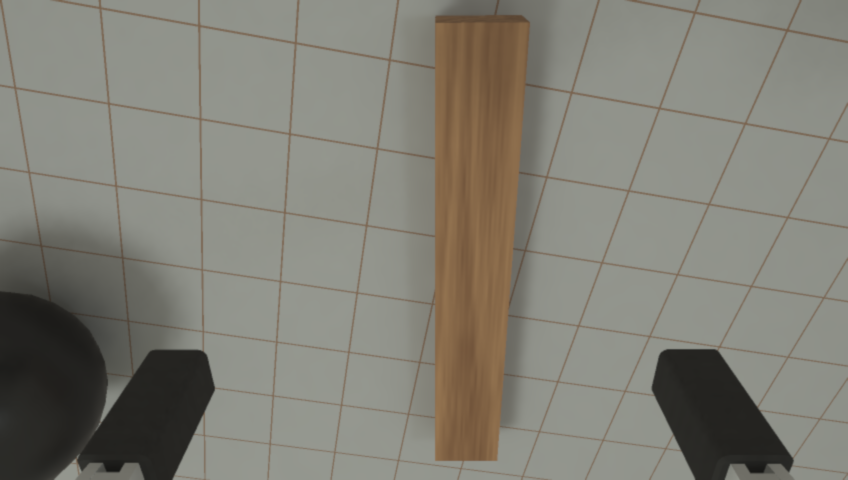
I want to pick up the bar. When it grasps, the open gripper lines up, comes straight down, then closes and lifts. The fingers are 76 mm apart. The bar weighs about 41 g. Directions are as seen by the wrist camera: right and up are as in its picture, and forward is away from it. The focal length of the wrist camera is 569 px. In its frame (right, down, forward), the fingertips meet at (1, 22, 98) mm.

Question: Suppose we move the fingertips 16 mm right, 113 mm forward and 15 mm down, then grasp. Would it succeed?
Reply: Yes.
